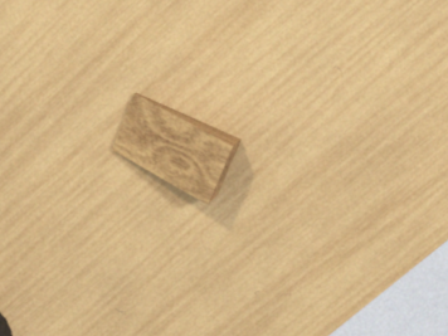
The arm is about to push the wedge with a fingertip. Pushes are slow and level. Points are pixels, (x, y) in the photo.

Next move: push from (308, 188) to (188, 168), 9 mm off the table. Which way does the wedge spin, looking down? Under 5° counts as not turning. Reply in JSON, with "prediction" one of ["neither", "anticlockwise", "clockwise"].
{"prediction": "clockwise"}
